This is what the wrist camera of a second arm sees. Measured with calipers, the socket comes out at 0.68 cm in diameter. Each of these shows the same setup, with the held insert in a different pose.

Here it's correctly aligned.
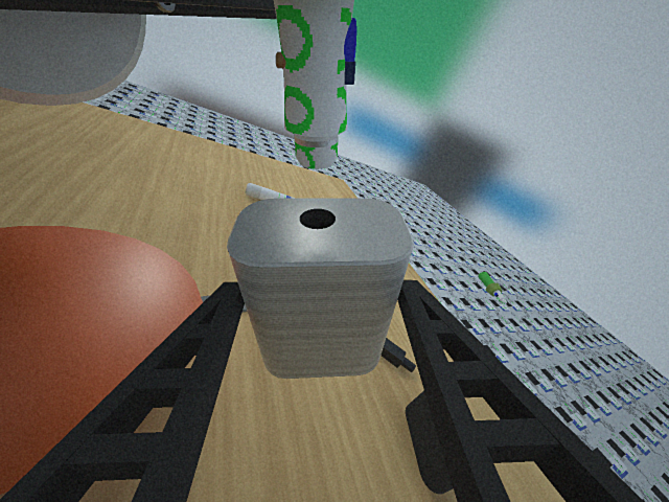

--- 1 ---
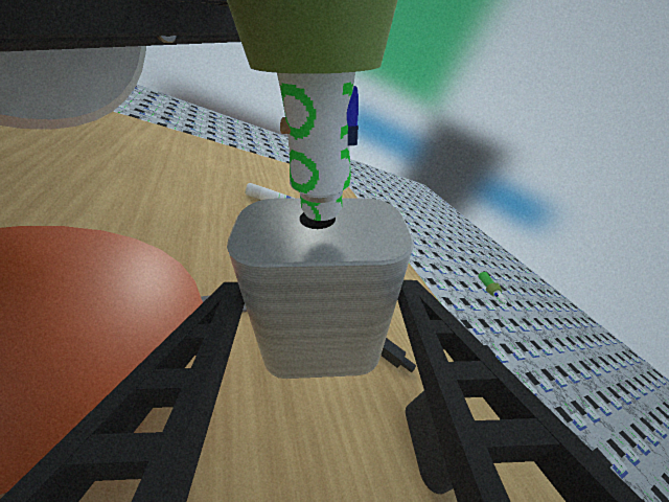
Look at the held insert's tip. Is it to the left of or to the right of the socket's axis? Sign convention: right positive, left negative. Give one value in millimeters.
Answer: +1
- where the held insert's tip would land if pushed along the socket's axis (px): [322, 233]
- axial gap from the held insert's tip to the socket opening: 5 mm

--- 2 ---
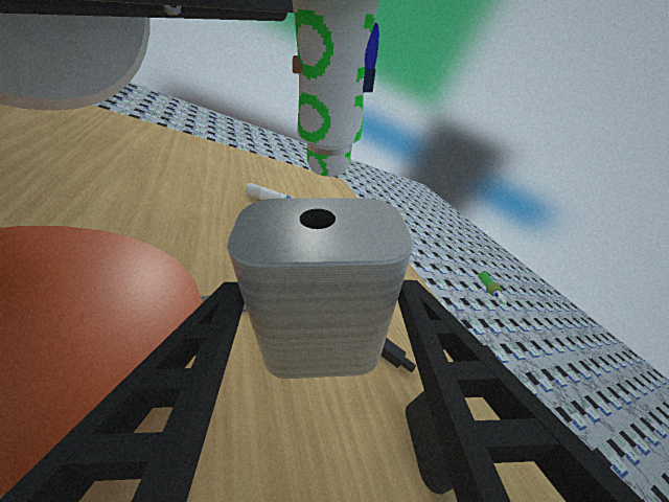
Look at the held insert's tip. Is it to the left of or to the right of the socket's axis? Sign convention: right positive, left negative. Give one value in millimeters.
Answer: +2
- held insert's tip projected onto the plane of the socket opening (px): [327, 223]
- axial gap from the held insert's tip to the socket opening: 11 mm

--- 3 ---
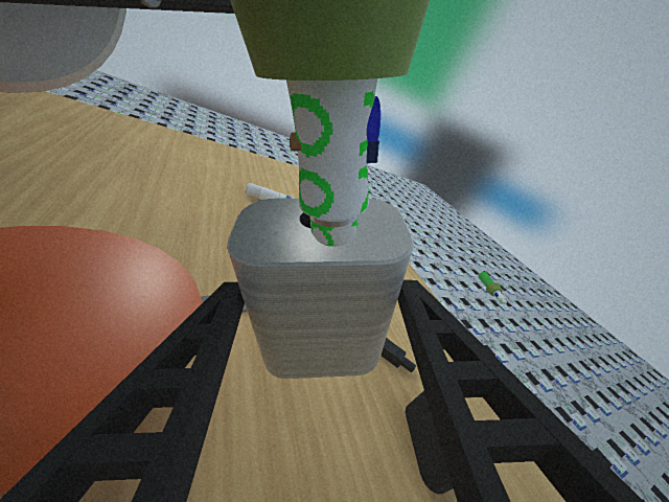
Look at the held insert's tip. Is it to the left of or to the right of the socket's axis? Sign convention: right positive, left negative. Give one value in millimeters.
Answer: +3
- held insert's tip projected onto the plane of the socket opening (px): [333, 258]
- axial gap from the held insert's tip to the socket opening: 5 mm

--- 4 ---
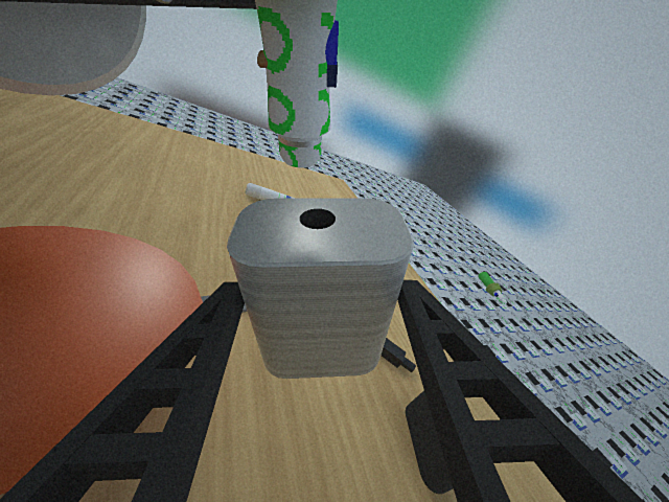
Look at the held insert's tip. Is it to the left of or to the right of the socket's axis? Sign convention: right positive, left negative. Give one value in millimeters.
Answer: -3
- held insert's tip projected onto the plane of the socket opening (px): [303, 215]
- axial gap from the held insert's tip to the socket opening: 11 mm

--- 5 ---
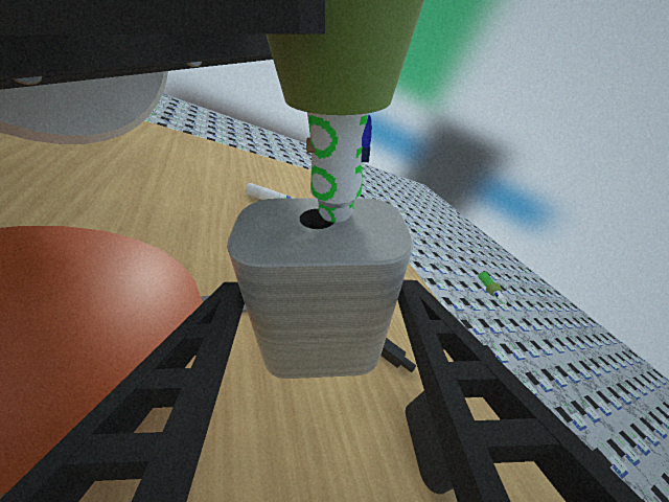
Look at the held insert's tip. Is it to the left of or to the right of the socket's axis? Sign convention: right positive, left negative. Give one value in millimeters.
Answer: +3
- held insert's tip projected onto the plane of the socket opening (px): [335, 214]
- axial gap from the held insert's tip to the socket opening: 0 mm

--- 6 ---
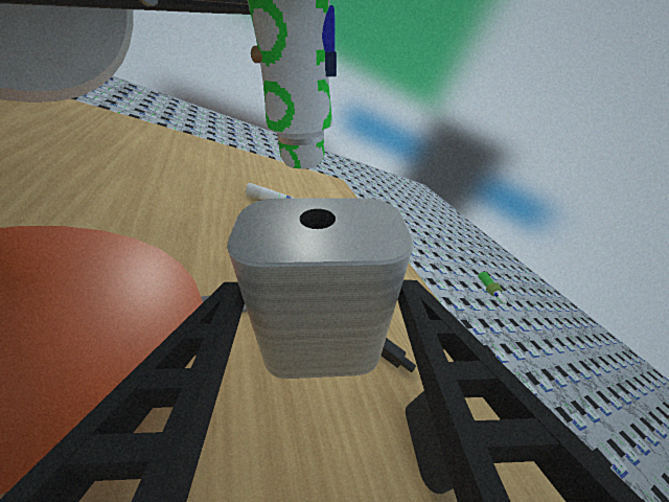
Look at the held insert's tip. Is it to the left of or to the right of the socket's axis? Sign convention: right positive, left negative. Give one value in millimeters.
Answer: -2
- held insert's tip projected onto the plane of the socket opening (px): [306, 224]
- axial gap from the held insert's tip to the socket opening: 12 mm

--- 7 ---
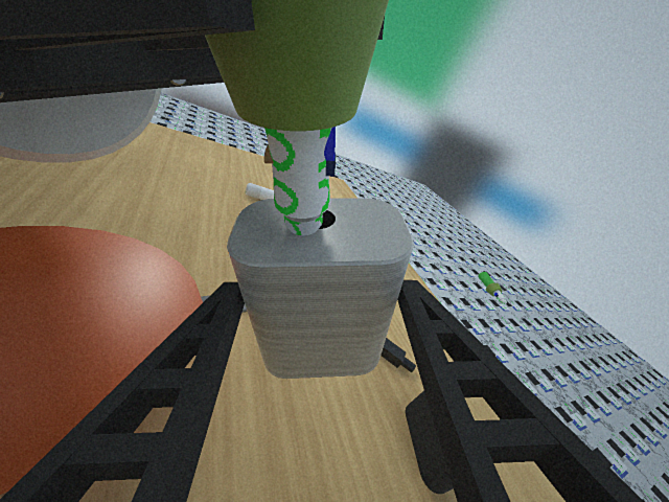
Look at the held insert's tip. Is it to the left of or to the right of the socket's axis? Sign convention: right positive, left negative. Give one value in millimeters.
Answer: -3
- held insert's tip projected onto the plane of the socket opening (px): [304, 226]
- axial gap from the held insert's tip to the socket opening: 0 mm
